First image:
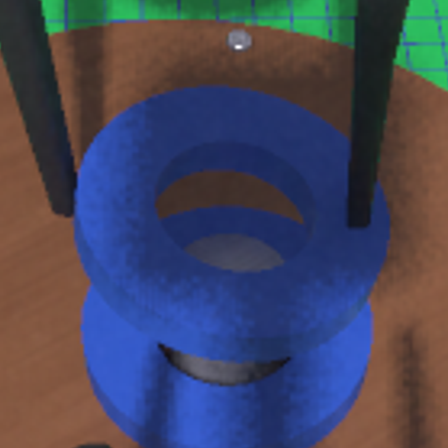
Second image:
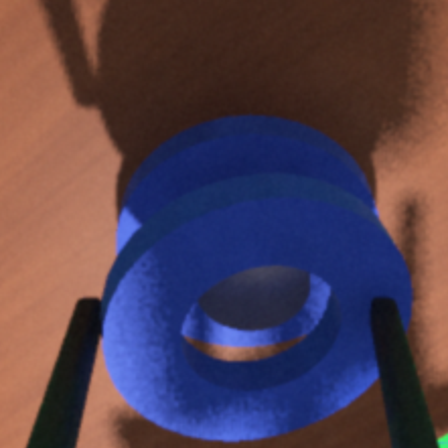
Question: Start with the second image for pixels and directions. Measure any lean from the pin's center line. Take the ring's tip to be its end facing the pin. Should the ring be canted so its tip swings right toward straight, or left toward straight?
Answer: Right

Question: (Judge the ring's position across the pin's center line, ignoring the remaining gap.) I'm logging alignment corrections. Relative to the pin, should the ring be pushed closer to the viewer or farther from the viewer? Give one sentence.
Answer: It should be pushed farther from the viewer.

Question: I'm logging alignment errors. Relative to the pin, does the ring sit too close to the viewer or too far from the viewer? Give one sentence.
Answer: It sits too close to the viewer.
